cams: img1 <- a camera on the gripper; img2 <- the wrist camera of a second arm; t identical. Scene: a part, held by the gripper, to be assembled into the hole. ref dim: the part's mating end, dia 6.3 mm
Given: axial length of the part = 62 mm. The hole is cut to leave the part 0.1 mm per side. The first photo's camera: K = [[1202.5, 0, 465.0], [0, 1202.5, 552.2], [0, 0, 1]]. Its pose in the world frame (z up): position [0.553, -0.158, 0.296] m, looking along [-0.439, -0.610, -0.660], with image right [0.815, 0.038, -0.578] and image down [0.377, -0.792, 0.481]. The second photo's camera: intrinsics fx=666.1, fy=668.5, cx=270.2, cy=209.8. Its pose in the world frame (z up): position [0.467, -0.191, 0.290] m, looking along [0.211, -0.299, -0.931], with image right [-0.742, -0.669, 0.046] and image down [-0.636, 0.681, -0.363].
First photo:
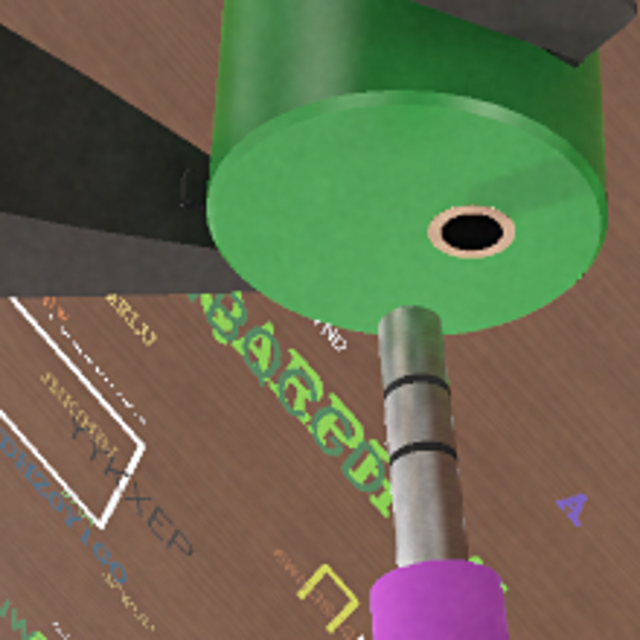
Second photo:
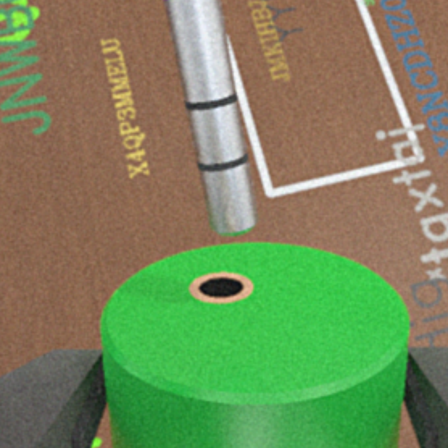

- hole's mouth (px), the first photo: (471, 232)
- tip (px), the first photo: (409, 319)
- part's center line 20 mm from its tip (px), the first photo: (426, 492)
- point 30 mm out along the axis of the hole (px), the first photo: (473, 497)
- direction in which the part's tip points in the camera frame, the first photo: [-0.10, -0.88, 0.46]
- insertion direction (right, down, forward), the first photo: [0.00, -0.94, 0.35]
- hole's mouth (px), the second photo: (221, 287)
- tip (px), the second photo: (235, 228)
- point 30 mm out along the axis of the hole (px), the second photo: (216, 76)
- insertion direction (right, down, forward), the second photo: [-0.01, 0.93, 0.37]
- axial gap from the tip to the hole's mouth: 0.012 m
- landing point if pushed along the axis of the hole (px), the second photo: (236, 309)
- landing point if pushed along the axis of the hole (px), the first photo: (410, 220)

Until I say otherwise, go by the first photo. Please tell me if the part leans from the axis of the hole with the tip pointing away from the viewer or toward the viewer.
away

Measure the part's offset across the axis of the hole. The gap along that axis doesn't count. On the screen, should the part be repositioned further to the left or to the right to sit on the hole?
It should be repositioned further to the right.

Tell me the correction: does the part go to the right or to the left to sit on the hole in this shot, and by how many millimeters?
To the right, 6 millimeters

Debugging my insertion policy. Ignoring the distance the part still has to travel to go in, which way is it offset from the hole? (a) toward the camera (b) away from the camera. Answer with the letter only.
a

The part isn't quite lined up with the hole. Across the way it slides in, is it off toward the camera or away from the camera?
toward

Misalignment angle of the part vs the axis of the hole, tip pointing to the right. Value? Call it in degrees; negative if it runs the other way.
-5.4
